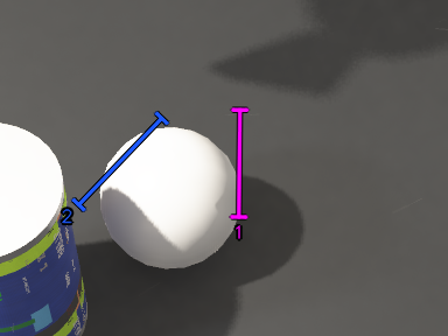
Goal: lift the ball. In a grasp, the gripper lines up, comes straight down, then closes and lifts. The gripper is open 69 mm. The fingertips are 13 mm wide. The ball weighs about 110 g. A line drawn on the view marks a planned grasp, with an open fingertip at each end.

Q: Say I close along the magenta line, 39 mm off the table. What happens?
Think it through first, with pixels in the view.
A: Open fingertips: (238, 216) and (239, 109)
Way in: a finger hits the ball at (226, 202).
Answer: A finger hits the ball on the way in.
